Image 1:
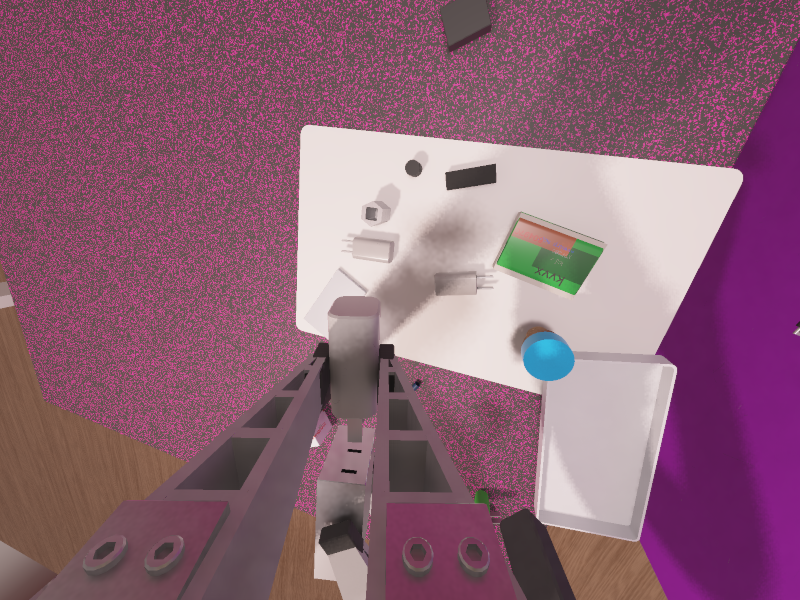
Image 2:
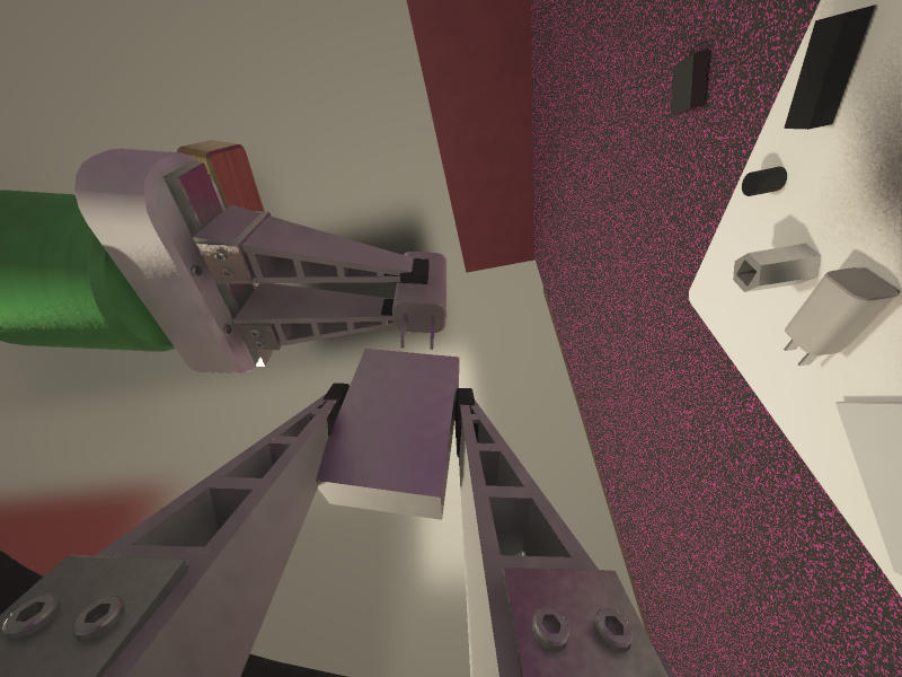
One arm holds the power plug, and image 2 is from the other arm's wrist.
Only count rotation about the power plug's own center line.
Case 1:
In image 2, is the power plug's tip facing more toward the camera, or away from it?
toward

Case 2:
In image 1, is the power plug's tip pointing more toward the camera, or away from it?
away

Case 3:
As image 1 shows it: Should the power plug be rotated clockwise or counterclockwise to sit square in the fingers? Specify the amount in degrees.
0.0 degrees
